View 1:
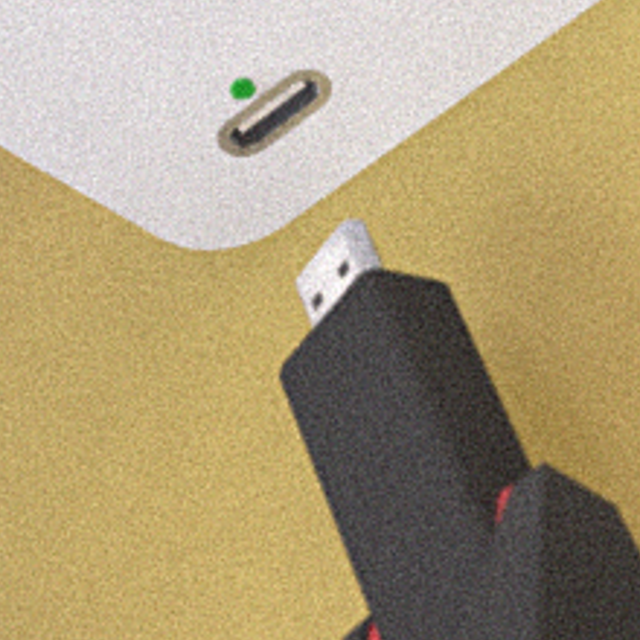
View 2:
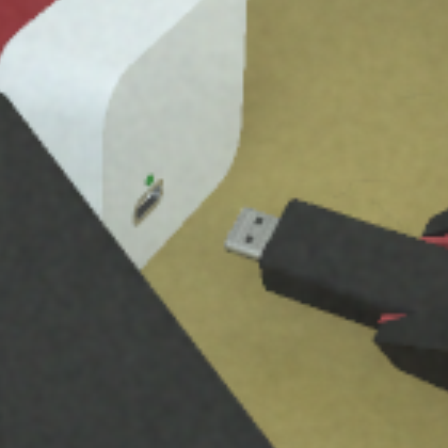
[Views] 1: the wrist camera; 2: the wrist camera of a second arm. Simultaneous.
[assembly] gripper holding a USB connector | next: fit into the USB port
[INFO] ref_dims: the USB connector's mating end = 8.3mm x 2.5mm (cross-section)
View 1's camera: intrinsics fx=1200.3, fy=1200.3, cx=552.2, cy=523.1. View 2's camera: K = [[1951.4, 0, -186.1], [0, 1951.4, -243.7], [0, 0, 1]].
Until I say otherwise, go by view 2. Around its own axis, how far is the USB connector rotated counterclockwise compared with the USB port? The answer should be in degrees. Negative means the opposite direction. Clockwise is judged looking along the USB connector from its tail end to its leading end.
21.2
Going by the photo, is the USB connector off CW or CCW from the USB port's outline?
It's off 21.2° CCW.
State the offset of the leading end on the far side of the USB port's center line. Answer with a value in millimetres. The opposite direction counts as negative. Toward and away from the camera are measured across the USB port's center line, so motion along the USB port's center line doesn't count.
-0.4
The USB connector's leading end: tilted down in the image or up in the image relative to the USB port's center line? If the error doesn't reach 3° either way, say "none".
none
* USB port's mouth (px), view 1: [274, 113]
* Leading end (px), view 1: [329, 253]
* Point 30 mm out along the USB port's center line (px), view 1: [403, 420]
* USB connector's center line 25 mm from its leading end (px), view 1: [448, 535]
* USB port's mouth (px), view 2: [148, 202]
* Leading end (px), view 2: [234, 228]
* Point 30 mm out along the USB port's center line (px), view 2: [328, 264]
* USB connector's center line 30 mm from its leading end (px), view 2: [425, 293]
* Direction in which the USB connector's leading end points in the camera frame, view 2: [-0.81, -0.18, 0.56]
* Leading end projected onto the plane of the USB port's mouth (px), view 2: [148, 198]
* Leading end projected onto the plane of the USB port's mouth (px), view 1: [269, 110]
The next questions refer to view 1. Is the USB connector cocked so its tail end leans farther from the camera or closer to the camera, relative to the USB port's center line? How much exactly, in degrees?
0.0°
